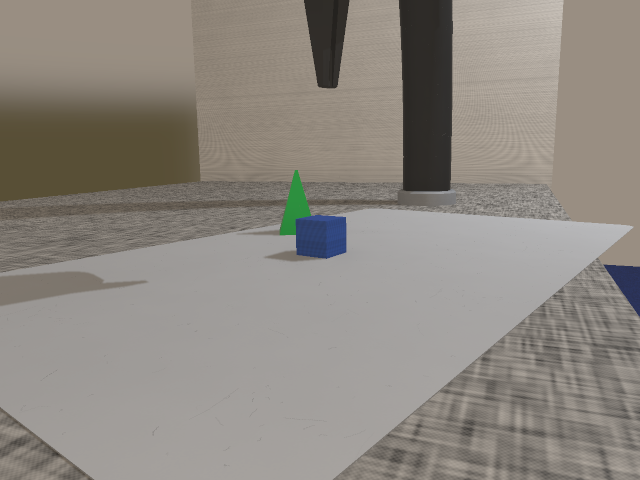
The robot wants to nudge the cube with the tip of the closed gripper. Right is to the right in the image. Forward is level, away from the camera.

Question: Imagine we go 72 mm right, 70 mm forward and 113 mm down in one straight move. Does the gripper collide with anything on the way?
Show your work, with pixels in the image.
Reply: Path of the gripper's tip: (327, 87) to (411, 233)
Height above the table: 124 mm to 11 mm
Nothing is in the way.
Answer: No.
